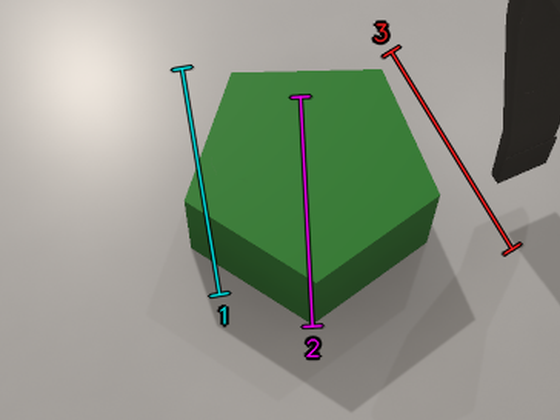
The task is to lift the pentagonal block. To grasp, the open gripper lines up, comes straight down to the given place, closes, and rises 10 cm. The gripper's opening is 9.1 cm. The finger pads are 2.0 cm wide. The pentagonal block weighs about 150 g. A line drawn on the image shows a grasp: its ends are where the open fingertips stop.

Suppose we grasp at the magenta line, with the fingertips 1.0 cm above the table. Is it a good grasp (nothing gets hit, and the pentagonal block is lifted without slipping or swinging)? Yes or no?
Yes
